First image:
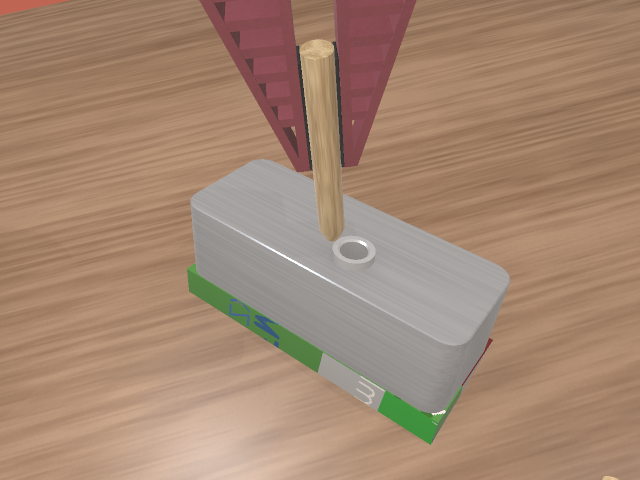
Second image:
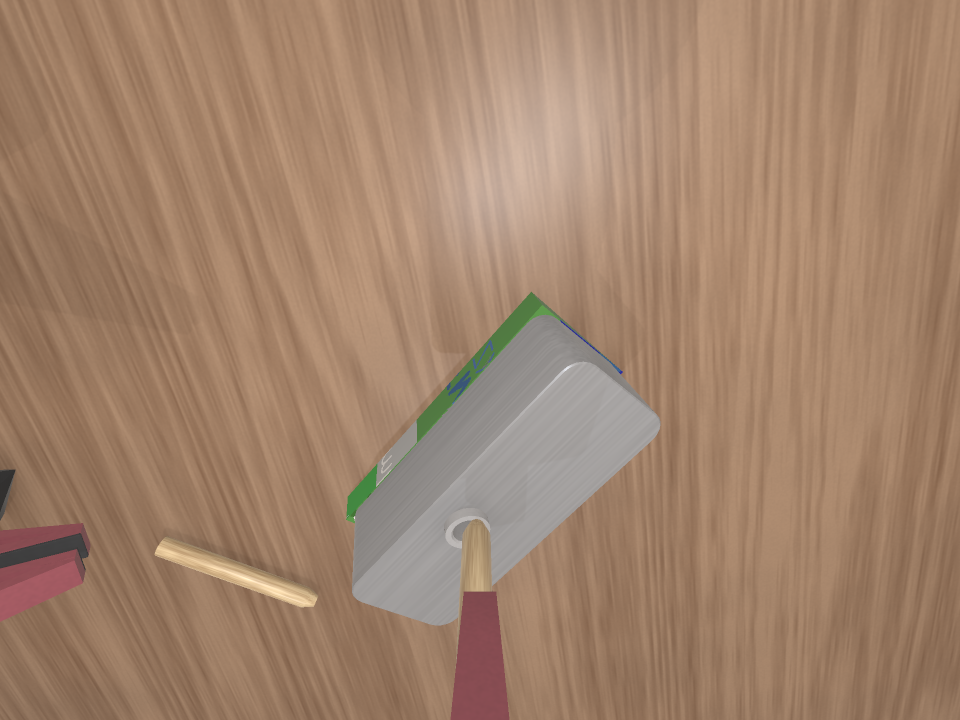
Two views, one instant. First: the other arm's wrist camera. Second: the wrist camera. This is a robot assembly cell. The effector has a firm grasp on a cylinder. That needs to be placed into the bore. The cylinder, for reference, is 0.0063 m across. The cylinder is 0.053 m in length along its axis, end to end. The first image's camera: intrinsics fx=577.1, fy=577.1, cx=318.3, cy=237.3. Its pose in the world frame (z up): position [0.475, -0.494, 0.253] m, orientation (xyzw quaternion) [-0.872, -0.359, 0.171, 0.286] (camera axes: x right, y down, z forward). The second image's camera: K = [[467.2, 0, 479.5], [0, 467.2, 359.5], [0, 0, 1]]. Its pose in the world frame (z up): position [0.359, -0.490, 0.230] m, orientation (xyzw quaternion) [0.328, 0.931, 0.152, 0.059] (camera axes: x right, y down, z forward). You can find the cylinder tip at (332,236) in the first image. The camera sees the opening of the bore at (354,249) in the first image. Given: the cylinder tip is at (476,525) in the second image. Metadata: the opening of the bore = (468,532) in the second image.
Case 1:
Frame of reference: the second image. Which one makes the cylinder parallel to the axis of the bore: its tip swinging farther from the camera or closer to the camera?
Closer
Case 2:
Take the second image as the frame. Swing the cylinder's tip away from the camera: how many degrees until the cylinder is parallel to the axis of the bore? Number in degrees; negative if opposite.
-11
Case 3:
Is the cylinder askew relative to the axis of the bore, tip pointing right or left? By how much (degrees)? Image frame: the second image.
Right, 10°
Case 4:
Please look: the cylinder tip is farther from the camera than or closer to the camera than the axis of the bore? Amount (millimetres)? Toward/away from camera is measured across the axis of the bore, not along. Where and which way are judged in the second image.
Closer, 5.2 mm
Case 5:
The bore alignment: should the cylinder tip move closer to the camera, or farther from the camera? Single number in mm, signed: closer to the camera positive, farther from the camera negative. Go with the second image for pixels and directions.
-5.2
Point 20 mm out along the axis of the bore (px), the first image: (363,182)
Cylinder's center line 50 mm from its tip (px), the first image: (317,62)
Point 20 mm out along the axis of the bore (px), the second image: (485,610)
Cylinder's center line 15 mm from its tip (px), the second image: (476,576)
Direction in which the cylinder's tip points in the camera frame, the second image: [0.00, -0.34, 0.94]
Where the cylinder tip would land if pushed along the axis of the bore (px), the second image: (474,515)
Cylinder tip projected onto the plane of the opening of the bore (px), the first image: (331,245)
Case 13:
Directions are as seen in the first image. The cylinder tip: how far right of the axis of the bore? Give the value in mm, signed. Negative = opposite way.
-5.7
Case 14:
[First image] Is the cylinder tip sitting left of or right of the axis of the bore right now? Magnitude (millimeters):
Left, 5.7 mm
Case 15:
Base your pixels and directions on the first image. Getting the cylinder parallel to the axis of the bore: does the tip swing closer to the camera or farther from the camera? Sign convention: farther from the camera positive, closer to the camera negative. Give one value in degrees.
-13
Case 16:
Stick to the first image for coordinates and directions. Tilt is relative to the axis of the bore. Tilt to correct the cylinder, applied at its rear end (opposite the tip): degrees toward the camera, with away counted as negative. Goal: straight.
-13°
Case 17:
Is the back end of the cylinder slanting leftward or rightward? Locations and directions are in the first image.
It slants leftward.
